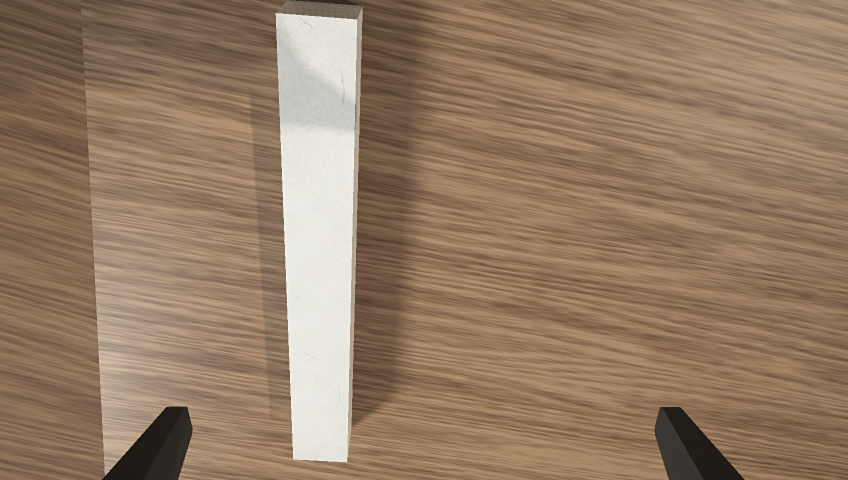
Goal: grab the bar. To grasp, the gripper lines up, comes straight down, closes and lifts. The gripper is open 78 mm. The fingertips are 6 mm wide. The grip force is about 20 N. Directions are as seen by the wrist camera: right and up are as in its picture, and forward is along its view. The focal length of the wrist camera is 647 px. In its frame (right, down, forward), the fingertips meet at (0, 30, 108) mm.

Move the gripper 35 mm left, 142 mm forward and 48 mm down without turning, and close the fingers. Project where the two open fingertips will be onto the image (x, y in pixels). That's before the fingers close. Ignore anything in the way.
(233, 440) and (435, 440)

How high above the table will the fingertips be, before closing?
2 mm

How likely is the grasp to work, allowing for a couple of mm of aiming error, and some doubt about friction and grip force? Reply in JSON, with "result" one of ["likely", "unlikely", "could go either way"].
{"result": "could go either way"}
